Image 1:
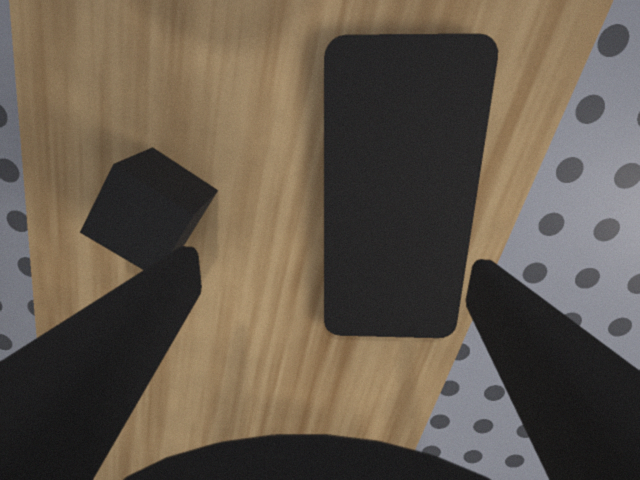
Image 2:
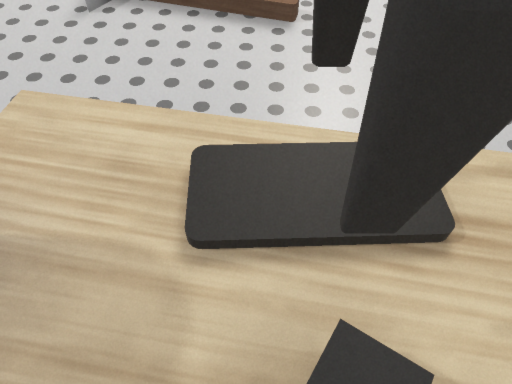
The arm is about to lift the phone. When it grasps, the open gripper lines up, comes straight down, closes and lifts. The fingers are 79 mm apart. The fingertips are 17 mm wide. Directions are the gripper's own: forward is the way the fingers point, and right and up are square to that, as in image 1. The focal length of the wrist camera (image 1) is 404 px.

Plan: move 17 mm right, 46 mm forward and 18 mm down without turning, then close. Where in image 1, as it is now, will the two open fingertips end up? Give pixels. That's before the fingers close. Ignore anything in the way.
(279, 259) and (470, 268)

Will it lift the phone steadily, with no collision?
No.
